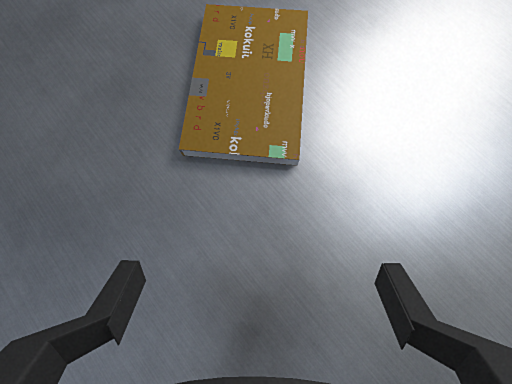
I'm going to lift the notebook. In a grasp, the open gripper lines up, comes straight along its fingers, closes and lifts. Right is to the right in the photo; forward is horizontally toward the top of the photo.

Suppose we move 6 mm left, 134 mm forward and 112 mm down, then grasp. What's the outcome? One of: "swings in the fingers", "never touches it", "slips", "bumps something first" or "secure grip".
bumps something first

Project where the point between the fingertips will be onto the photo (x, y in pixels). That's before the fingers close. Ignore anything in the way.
(252, 124)

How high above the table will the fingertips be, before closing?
-27 mm

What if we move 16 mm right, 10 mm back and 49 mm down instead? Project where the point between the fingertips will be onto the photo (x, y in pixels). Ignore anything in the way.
(286, 288)
